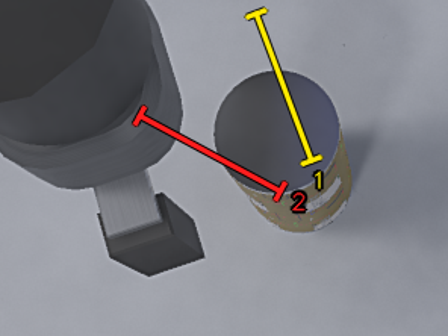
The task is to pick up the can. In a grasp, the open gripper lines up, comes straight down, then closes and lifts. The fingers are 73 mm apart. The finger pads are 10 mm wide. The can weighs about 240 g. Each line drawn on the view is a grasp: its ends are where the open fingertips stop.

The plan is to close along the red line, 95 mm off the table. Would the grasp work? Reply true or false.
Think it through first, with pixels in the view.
Open fingertips: (139, 115) and (280, 191)
Way in: a finger hits the can at (280, 168).
Answer: false
